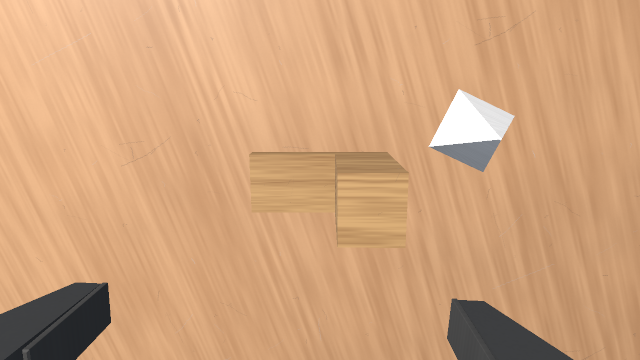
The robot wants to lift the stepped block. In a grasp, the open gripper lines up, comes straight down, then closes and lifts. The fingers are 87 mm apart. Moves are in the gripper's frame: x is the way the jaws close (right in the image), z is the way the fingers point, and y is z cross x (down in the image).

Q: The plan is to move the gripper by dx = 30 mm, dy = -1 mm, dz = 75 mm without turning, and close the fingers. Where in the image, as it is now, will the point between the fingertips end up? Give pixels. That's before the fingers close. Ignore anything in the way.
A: [368, 219]

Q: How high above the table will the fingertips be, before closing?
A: 74 mm

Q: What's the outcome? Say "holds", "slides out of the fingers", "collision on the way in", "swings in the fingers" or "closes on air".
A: closes on air
